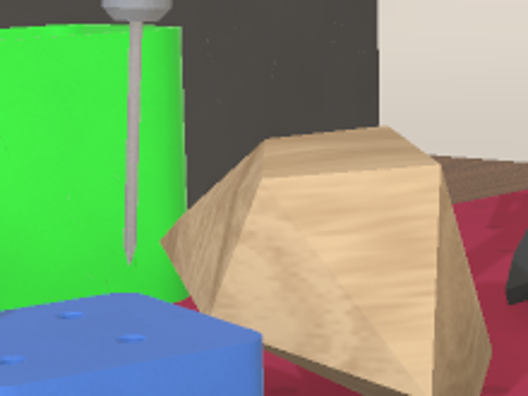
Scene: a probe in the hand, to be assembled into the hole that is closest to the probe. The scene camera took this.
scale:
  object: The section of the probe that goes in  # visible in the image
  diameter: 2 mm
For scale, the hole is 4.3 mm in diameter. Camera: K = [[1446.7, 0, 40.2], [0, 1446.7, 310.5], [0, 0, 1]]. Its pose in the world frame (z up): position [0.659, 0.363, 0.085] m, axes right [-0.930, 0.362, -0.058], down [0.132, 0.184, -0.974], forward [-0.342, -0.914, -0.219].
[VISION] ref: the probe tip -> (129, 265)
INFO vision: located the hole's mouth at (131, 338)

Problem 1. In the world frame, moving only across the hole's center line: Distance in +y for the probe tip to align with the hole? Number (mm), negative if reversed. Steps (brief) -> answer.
Move right ≈ -0.3 mm, along [-0.91, 0.41, 0.00]
Move away from the camera ≈ -6.4 mm, along [-0.41, -0.91, 0.00]
y: -0.3 × 0.41 + -6.4 × -0.91 = 5.7 mm
Answer: +5.7

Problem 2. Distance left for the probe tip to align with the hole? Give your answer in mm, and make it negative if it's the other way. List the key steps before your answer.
Lower end at (129, 265), hole at (131, 338)
Gap along the axis ≈ 10.6 mm
Pushed straight in, it lands at (132, 329)
Its miss has a component of 1.7 px right
Scale that way ≈ 6.24 px/mm
Offset = 1.7 / 6.24 = 0.3 mm
Answer: +0.3

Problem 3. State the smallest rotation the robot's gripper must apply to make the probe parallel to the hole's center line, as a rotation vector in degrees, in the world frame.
[2, 4, 0]

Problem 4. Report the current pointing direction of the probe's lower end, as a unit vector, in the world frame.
[0.06, -0.04, -1.00]

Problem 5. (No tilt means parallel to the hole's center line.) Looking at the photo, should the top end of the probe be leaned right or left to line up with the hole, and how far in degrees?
Left, 4°

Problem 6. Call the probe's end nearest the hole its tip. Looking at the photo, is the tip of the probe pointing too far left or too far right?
It's pointing too far left.

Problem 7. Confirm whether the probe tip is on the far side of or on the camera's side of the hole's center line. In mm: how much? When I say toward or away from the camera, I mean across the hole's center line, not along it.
6.4 mm to the far side

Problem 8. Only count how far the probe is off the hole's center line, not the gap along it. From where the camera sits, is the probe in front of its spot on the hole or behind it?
behind
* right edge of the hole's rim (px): (144, 338)
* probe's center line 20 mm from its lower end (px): (132, 141)
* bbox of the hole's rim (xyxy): [117, 335, 144, 342]
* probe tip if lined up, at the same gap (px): (128, 273)
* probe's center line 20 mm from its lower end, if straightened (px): (123, 141)
